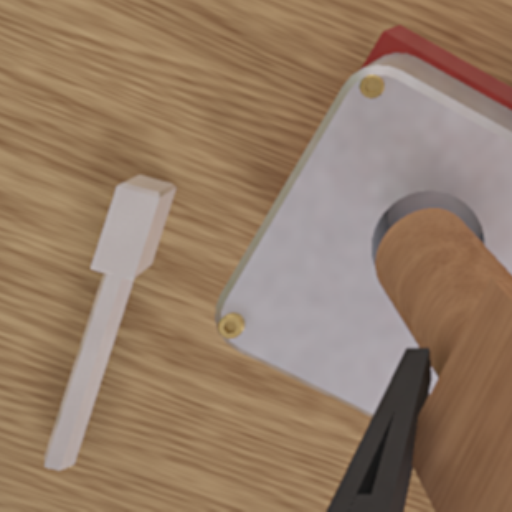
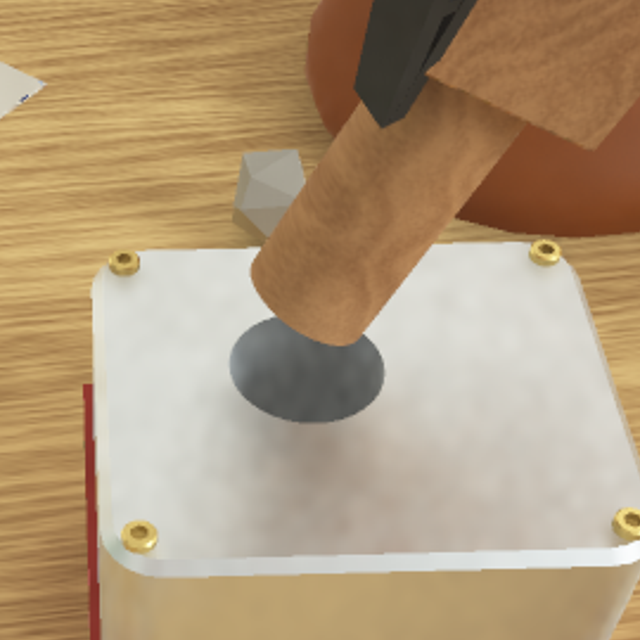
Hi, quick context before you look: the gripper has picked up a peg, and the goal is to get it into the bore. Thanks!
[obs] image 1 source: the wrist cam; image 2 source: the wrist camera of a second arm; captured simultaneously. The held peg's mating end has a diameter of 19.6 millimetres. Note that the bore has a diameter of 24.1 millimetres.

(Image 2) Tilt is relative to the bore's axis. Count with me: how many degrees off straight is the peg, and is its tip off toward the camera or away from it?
10 degrees, toward the camera.
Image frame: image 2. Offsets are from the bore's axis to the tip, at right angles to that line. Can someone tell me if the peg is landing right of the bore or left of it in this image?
It's landing left of it.
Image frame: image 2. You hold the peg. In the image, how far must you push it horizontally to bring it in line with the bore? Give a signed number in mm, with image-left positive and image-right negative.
-1.4 mm
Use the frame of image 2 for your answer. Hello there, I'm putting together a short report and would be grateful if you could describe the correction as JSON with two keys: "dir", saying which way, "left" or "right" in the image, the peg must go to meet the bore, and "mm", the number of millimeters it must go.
{"dir": "right", "mm": 1.4}
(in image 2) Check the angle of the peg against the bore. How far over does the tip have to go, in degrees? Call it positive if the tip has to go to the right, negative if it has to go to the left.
+25°
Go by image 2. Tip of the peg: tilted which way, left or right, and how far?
25° to the left
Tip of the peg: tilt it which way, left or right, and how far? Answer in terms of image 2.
25° to the right
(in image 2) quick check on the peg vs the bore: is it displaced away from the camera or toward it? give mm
away from the camera, 1.7 mm
